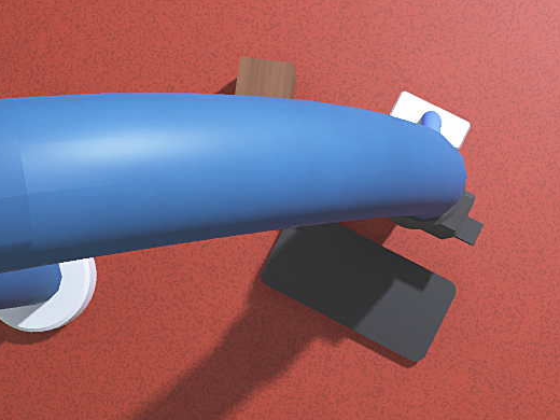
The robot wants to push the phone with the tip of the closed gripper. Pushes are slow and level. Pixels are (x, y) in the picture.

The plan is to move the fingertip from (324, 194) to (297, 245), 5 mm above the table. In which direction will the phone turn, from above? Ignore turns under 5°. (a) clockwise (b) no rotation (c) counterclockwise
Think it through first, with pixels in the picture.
In the picture, it goes mostly down.
The center of mass is at (358, 282).
The push's line passes left of the center of mass.
Pushing down, left of the center of mass, turns it counterclockwise.
Answer: c
